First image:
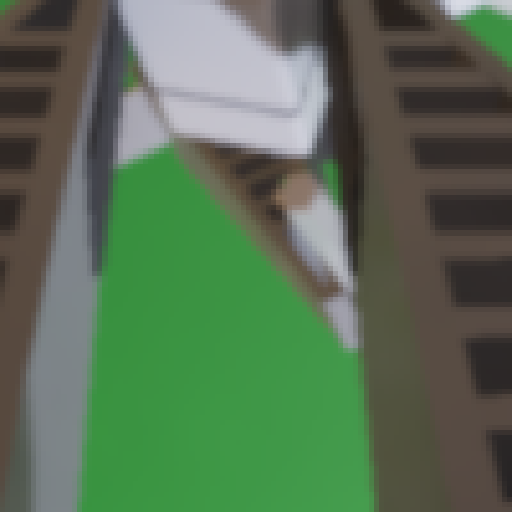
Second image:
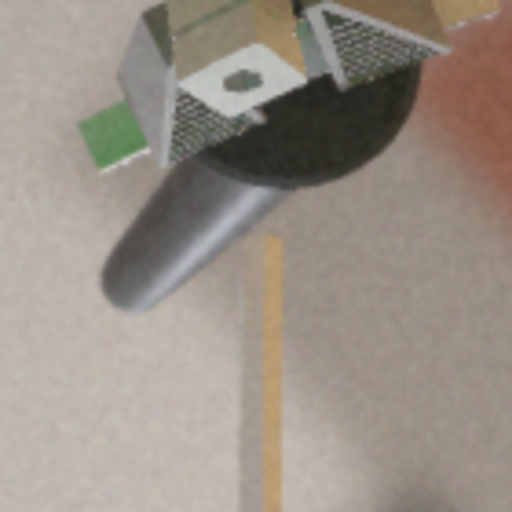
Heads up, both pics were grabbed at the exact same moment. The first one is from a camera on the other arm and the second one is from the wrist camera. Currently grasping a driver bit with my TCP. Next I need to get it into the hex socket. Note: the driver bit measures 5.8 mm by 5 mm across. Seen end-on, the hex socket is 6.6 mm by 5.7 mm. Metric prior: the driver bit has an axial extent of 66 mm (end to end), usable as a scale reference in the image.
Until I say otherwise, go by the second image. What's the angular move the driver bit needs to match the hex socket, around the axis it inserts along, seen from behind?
13 degrees counterclockwise
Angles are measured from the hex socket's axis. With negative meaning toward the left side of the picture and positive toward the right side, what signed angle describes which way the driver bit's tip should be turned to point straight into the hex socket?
-8°
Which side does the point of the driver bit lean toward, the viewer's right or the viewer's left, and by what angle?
The viewer's right, 8°
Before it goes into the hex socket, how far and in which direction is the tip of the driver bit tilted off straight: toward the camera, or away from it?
3° away from the camera
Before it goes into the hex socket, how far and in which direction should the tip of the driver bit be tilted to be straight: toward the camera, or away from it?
3° toward the camera
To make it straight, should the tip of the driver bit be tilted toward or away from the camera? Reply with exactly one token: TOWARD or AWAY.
TOWARD
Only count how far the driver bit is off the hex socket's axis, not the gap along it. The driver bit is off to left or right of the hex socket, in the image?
Left
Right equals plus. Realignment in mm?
1.1 mm
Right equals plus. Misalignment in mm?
-1.1 mm
